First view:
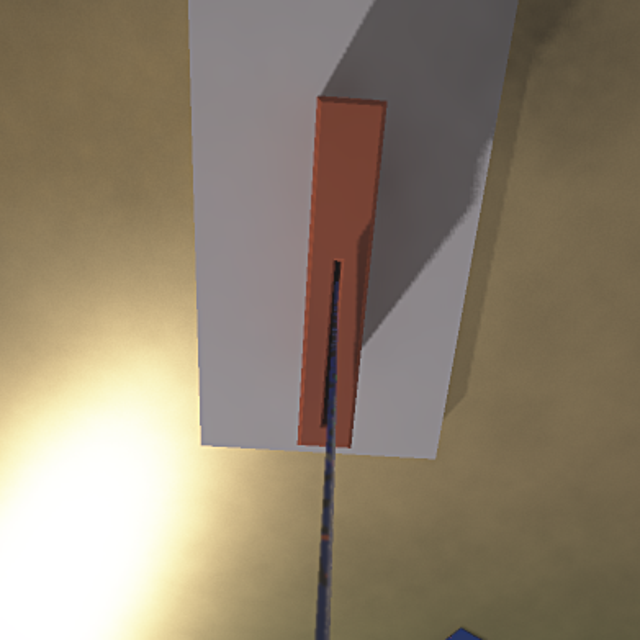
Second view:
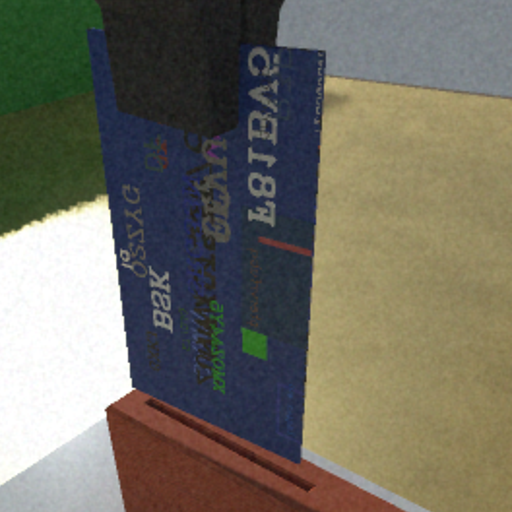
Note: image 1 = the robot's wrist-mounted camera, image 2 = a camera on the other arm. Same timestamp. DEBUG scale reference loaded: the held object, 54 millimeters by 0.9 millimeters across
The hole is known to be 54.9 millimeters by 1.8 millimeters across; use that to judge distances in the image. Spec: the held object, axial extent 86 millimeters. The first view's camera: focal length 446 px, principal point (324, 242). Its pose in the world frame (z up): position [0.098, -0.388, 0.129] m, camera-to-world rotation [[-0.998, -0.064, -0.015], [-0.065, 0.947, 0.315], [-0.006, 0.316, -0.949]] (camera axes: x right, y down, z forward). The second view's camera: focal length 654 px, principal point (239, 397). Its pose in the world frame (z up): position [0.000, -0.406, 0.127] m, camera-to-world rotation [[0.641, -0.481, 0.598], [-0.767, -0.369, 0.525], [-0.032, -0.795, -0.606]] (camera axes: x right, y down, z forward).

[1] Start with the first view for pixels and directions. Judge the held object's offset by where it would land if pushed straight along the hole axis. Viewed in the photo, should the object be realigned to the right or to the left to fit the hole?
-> Left
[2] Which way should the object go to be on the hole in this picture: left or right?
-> left
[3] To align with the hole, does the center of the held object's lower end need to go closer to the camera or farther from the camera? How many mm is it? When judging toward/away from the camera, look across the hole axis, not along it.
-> Closer, 3 mm
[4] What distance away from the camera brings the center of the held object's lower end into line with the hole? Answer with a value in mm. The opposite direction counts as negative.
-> -3
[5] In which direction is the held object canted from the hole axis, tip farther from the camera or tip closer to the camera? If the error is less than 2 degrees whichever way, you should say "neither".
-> neither
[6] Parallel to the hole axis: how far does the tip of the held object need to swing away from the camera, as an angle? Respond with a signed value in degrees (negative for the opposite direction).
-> 0
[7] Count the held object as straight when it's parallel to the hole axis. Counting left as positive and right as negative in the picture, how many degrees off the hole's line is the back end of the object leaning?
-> 2°
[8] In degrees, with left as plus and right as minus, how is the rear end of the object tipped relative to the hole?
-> +2°
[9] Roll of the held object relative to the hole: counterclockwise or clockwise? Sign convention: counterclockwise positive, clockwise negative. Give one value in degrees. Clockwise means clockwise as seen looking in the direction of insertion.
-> 3
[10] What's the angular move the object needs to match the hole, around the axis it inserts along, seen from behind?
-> 3 degrees clockwise
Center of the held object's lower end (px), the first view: (335, 369)
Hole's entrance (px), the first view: (331, 349)
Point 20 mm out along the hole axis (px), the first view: (332, 393)
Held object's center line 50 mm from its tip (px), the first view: (329, 536)
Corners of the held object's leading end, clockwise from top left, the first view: (335, 286), (338, 286), (335, 443), (332, 443)
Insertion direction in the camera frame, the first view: [0.01, -0.32, 0.95]
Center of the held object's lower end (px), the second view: (209, 422)
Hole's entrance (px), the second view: (222, 441)
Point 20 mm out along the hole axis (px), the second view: (218, 378)
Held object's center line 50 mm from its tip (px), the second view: (201, 233)
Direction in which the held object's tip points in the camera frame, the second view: [0.01, 0.81, 0.58]
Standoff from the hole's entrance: 6 mm
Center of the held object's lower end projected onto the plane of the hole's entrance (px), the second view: (210, 439)
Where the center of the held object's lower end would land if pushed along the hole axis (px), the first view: (335, 358)
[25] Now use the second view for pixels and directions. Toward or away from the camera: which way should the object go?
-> Toward the camera
